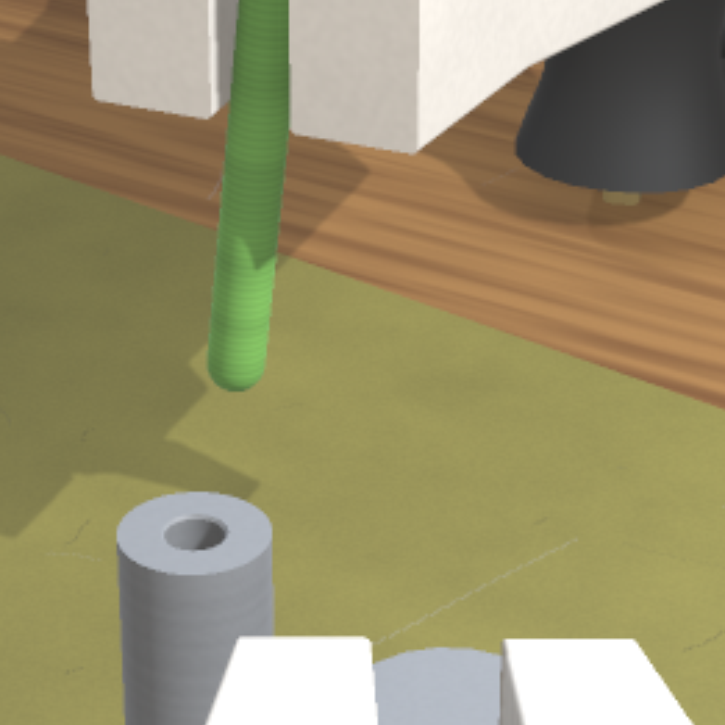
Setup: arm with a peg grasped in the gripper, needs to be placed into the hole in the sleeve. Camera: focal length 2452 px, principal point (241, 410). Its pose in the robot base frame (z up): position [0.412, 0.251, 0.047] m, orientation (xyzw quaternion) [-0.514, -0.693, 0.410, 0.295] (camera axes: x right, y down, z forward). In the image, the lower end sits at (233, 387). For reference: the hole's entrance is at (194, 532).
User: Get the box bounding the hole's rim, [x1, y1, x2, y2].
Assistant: [163, 516, 225, 548]
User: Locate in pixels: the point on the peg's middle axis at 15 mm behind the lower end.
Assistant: (250, 206)
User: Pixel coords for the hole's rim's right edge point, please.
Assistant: (225, 531)
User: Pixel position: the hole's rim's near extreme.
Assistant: (194, 548)
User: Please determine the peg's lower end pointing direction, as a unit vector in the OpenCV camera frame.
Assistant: [-0.08, 0.85, 0.52]
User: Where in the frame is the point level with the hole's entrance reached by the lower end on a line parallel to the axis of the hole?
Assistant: (235, 515)
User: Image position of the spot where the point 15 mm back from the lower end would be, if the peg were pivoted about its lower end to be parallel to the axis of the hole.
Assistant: (230, 202)
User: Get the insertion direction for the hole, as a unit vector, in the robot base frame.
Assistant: [0.00, 0.00, -1.00]
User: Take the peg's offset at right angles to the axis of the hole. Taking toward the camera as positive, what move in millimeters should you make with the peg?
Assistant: 2.3 mm
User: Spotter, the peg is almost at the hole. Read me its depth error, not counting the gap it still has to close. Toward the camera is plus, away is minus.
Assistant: -2.3 mm
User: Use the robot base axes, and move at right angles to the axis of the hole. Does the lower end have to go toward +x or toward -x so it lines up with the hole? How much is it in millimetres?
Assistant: 3.2 mm +x
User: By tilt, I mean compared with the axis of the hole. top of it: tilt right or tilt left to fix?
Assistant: left
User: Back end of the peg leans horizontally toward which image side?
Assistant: Right
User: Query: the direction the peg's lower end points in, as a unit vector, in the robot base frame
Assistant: [-0.01, -0.10, -0.99]
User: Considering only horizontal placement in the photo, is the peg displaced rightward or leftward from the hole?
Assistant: It's displaced rightward.
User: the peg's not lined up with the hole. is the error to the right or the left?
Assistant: to the right
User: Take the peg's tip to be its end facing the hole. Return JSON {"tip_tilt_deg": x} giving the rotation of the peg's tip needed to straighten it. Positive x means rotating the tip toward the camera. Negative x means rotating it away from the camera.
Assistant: {"tip_tilt_deg": 2}
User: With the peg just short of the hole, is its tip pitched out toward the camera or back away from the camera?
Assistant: Back away from the camera
